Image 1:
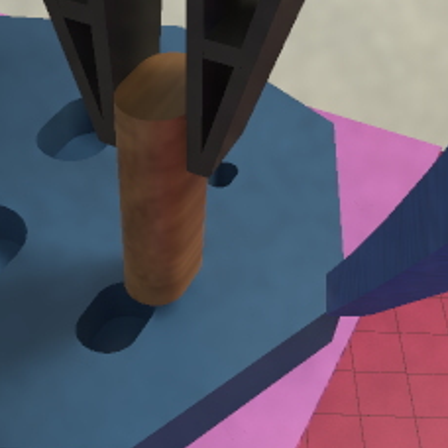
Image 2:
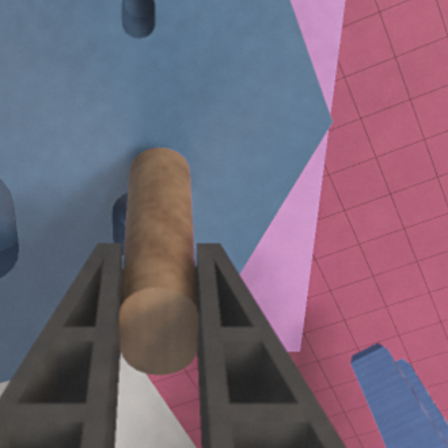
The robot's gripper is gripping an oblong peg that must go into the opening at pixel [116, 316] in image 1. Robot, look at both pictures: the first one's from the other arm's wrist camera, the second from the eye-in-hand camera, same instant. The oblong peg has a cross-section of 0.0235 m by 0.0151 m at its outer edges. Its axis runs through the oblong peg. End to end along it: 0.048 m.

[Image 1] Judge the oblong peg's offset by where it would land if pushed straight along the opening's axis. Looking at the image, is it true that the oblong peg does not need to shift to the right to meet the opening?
Yes

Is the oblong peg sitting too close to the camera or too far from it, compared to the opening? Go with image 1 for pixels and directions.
Too far
